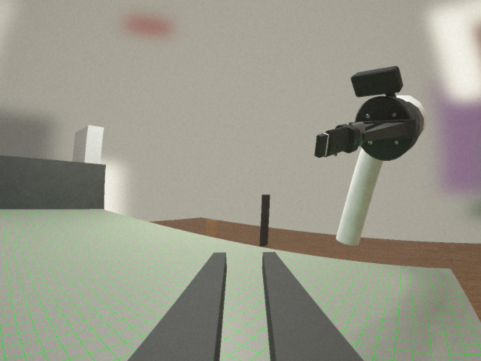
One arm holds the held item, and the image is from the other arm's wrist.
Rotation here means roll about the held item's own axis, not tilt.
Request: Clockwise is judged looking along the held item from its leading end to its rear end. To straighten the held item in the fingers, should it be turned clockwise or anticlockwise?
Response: Anticlockwise
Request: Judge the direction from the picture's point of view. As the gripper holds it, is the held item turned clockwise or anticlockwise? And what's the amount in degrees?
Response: 18° clockwise
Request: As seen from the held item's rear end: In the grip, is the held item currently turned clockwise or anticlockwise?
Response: Anticlockwise
